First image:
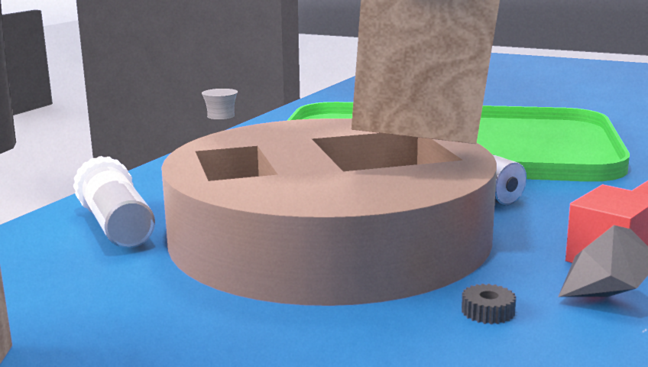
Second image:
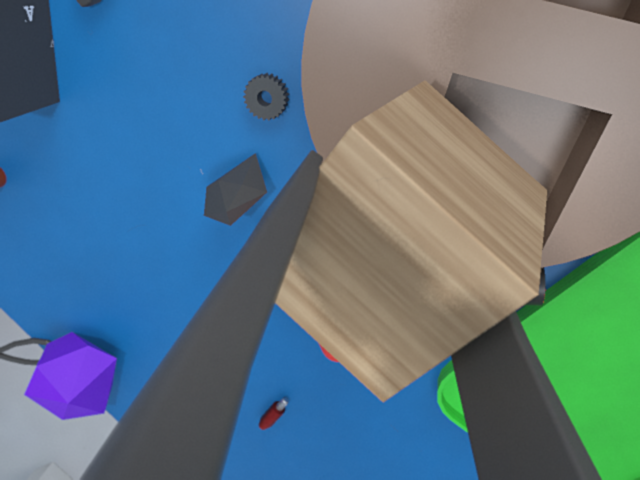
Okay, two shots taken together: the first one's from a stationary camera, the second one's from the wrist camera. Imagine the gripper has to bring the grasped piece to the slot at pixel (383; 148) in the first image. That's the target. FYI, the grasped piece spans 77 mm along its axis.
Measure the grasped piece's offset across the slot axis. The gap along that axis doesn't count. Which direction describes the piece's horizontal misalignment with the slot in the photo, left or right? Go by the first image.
Right

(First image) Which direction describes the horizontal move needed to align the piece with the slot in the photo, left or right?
Left

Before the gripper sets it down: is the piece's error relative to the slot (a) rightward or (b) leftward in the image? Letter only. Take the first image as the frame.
a

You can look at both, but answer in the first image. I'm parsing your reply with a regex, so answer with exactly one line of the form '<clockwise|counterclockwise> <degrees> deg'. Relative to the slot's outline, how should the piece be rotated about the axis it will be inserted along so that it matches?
counterclockwise 24 deg

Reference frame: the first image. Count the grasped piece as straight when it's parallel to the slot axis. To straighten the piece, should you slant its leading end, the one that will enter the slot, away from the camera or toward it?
toward

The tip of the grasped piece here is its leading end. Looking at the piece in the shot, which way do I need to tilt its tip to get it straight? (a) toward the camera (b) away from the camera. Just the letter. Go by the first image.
a

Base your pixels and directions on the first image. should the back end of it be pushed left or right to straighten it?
left

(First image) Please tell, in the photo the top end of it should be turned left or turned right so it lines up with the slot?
left

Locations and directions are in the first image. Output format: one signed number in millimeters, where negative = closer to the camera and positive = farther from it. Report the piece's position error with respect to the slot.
-23.3

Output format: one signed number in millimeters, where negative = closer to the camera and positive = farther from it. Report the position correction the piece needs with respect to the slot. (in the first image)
23.3
